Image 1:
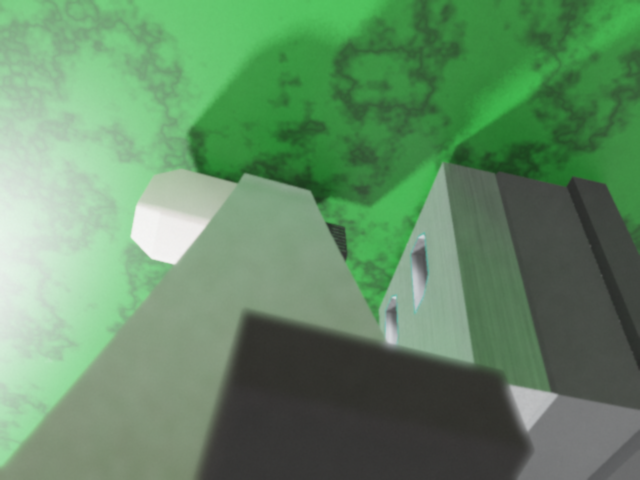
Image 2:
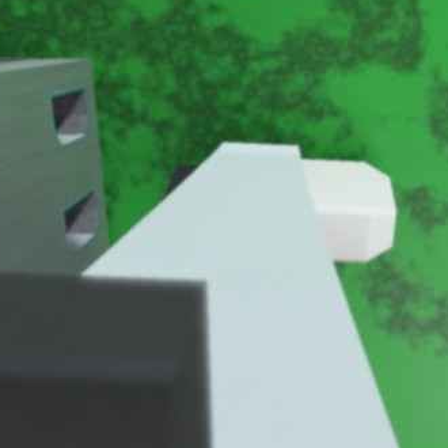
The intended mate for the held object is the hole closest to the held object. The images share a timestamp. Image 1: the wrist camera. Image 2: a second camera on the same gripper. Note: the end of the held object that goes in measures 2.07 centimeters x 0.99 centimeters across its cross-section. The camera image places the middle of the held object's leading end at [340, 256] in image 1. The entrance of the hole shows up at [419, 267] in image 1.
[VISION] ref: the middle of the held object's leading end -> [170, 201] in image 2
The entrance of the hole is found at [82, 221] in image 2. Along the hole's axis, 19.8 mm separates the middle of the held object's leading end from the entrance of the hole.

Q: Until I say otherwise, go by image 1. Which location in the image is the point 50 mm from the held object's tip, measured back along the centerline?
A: [148, 206]

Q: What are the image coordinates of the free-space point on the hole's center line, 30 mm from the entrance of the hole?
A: [304, 244]

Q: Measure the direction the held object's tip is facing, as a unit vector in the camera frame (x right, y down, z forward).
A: [0.96, 0.25, 0.14]

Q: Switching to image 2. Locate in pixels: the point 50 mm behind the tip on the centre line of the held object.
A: [384, 211]

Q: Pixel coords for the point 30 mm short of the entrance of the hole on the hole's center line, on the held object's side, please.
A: [213, 219]

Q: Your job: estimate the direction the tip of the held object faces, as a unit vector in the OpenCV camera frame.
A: [-1.00, -0.04, -0.03]

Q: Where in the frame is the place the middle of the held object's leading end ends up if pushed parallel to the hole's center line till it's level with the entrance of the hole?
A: [84, 202]

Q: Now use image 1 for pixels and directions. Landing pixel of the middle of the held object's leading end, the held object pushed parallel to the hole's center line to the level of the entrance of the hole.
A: [414, 271]

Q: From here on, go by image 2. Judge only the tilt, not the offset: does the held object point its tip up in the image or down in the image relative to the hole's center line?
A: up

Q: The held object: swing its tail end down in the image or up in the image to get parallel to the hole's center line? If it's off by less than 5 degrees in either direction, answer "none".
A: none

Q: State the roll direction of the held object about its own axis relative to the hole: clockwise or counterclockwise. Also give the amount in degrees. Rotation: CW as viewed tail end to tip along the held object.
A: counterclockwise, 13 degrees

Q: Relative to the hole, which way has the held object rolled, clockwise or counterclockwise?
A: counterclockwise

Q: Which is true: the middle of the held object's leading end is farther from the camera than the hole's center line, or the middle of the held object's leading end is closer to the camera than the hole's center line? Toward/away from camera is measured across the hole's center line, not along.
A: farther

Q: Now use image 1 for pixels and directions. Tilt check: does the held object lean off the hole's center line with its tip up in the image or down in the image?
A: down

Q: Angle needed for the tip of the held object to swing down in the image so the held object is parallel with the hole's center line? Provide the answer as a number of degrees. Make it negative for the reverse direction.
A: -3
